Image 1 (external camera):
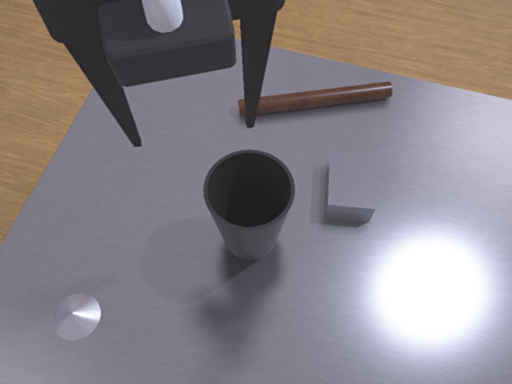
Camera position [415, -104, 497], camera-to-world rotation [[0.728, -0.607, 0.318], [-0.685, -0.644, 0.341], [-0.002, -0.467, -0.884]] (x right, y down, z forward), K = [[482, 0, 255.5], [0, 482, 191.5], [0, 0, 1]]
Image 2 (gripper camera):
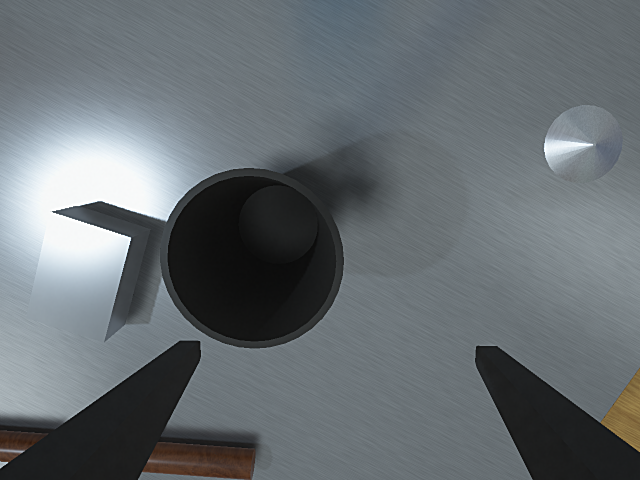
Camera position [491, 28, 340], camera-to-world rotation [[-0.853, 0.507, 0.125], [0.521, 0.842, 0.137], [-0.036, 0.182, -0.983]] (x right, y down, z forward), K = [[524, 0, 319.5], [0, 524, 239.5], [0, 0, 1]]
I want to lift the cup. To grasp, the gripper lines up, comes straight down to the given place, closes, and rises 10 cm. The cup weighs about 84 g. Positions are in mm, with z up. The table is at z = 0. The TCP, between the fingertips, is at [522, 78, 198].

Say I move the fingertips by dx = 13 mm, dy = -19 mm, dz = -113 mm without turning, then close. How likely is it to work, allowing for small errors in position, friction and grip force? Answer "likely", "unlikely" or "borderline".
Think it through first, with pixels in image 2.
Open fingertips: [216, 242] and [374, 244]
Their height above the table: 84 mm
Way in: clear.
The fingers overlap it by 25 mm from their tips.
Width at the pads: 6 mm
Once gripped, the pads press on it head-on.
Weight: about 84 g
Center of mass: [268, 238], 39 mm horizontally from the middle of where it's gripped
The pads can hold that.
Answer: likely

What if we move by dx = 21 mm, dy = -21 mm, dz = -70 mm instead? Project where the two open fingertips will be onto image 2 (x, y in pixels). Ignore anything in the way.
[175, 267] and [363, 269]

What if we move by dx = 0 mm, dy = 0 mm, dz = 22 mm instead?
[178, 382] and [498, 389]
